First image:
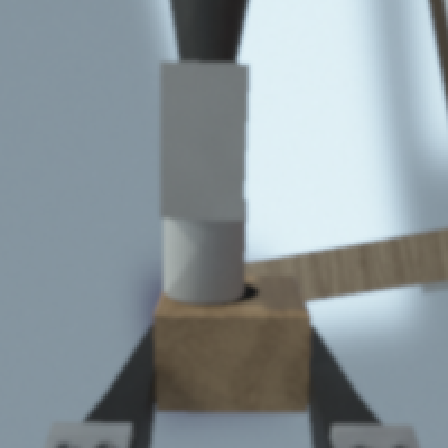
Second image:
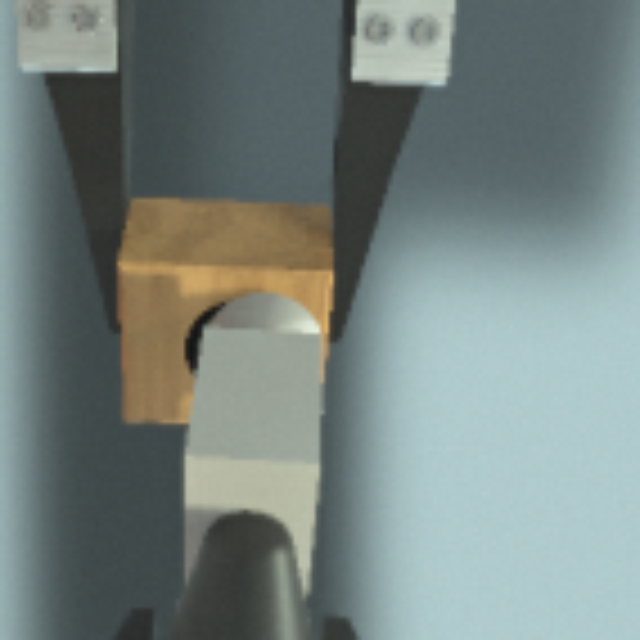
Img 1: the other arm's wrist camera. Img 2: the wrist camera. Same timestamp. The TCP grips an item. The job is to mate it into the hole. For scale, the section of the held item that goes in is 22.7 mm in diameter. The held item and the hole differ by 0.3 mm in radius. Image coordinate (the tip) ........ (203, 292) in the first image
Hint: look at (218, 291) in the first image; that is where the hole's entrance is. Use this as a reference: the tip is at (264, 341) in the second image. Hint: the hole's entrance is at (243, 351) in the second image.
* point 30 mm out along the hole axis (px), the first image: (218, 185)
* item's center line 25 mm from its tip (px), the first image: (205, 203)
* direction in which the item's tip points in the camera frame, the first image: [-0.03, 0.96, 0.27]
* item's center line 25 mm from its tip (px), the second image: (258, 417)
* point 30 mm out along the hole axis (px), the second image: (238, 441)
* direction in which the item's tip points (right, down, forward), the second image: [0.06, -0.70, 0.72]
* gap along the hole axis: 0.5 mm
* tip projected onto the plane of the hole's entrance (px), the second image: (264, 339)
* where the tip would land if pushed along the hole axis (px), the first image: (203, 294)

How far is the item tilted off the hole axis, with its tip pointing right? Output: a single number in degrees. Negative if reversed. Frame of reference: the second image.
2

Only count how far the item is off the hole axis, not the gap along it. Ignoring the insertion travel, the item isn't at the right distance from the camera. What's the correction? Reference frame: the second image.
Move it farther from the camera.

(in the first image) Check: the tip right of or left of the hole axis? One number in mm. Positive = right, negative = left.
-4.2

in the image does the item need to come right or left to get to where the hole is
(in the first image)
right
